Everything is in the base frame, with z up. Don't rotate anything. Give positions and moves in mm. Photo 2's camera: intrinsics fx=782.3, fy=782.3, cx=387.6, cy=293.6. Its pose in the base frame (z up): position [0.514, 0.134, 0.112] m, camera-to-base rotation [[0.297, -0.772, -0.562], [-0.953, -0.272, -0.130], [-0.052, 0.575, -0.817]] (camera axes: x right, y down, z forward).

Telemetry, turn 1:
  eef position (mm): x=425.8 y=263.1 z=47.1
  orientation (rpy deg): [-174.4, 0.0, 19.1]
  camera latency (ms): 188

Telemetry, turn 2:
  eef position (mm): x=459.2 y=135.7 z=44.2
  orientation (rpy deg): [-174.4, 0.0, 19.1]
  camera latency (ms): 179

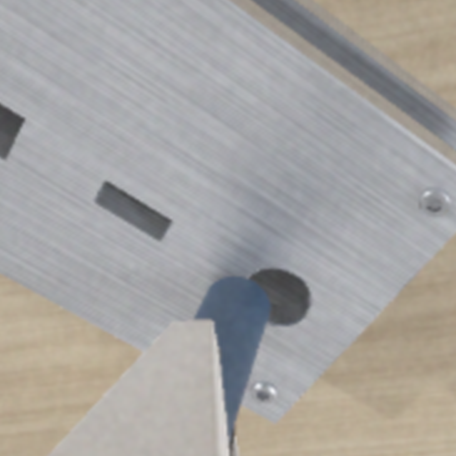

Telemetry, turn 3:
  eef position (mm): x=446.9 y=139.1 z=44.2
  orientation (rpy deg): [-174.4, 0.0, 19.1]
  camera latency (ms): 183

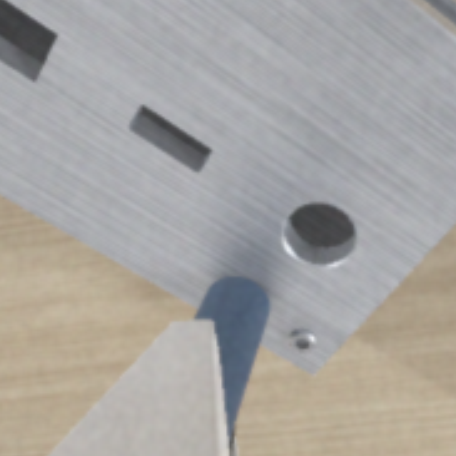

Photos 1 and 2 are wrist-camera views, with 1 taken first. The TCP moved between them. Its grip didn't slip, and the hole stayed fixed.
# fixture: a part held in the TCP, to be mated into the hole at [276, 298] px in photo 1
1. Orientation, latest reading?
[-174.4, 0.0, 19.1]
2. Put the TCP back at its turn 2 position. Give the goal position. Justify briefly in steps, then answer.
Now at x=446.9 y=139.1 z=44.2
Move by x=12.3 y=-3.4 z=0.0
x: 446.9 + 12.3 = 459.2
y: 139.1 - 3.4 = 135.7
z: 44.2 + 0.0 = 44.2
Answer: x=459.2 y=135.7 z=44.2
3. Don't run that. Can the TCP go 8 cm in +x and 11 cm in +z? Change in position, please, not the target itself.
x=80.0 y=0.0 z=110.0
